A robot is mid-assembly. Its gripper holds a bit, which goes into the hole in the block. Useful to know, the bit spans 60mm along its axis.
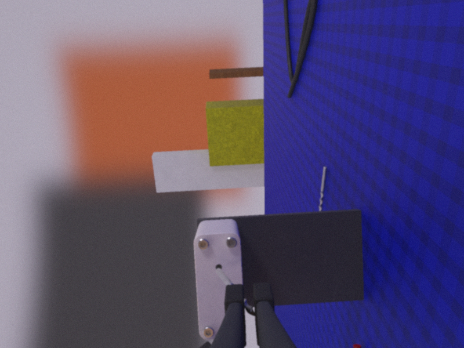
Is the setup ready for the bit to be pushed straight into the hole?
Not yet. Tilt the bit's tail end 14° left, pivoting on its leading end. Then slide it straight in.
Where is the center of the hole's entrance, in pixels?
[218, 267]
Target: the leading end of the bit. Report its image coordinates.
[218, 270]
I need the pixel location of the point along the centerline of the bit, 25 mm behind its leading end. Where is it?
[230, 285]
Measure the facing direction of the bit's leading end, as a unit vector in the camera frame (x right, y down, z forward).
[-0.28, -0.04, 0.96]
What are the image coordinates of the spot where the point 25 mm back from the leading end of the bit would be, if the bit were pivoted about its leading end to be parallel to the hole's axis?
[218, 287]
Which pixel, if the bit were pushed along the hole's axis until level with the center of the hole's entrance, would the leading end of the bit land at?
[218, 267]
